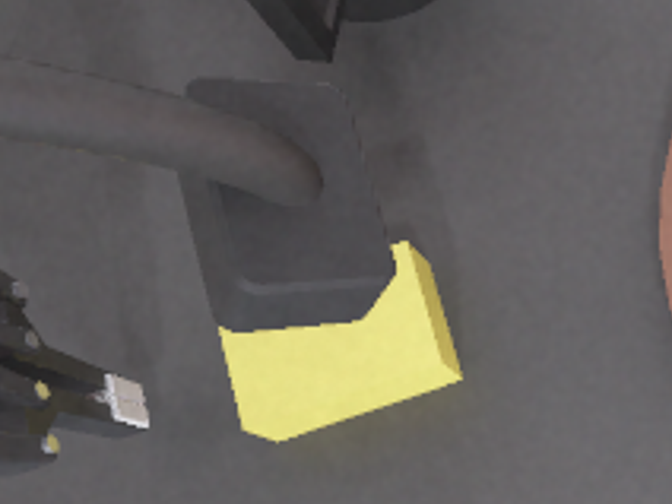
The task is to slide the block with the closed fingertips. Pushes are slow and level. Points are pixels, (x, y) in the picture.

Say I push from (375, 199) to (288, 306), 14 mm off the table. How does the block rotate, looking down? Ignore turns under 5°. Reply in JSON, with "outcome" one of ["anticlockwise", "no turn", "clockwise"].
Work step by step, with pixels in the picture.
In the picture, it goes mostly down.
The center of mass is at (341, 342).
The push's line passes left of the center of mass.
Pushing down, left of the center of mass, turns it counterclockwise.
Answer: {"outcome": "anticlockwise"}
